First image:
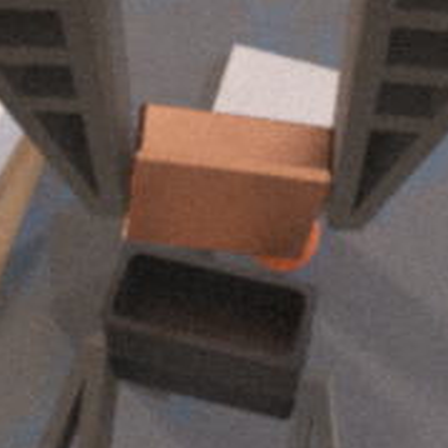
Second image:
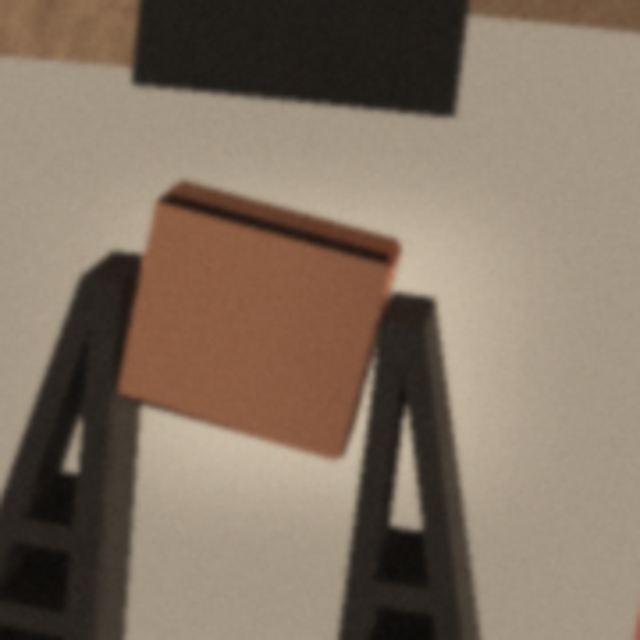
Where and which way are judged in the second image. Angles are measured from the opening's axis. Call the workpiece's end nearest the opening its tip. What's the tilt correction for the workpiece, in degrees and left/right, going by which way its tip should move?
7° left
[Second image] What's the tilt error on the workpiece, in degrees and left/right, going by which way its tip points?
7° right
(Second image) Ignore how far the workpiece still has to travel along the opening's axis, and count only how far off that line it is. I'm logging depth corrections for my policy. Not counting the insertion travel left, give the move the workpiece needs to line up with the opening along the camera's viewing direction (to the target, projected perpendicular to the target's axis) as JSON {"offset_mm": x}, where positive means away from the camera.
{"offset_mm": -5.5}
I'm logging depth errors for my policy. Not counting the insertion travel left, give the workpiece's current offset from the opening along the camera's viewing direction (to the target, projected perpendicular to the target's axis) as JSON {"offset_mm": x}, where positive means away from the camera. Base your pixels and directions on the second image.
{"offset_mm": 5.5}
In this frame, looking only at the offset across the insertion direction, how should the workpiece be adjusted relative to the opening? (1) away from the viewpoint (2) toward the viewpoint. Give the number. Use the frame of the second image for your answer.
2
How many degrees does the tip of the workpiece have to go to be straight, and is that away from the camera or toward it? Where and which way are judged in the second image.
3°, away from the camera
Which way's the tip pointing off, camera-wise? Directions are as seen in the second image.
Toward the camera.
